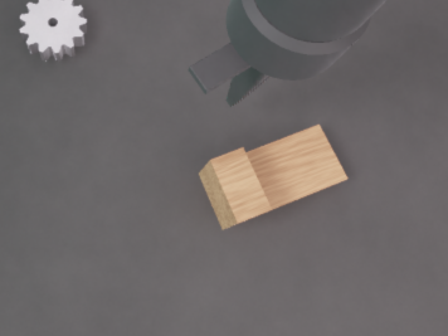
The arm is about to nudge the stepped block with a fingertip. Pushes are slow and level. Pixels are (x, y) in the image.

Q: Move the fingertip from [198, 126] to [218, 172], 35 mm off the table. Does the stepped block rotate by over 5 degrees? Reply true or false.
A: true
